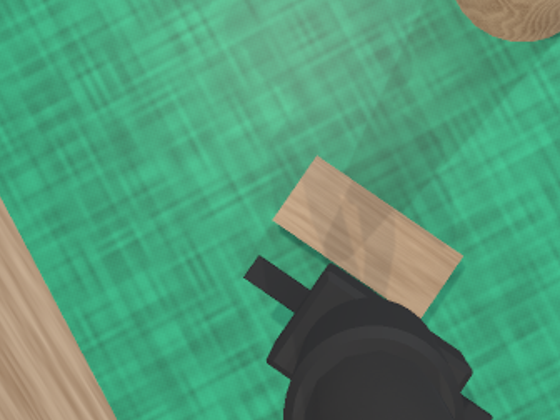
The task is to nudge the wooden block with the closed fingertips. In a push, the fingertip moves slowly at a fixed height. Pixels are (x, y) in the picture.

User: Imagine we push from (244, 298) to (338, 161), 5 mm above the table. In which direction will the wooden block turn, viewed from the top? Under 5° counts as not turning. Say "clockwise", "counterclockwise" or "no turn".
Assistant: clockwise

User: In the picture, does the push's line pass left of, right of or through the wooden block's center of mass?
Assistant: Left of it

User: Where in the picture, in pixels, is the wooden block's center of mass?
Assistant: (367, 236)
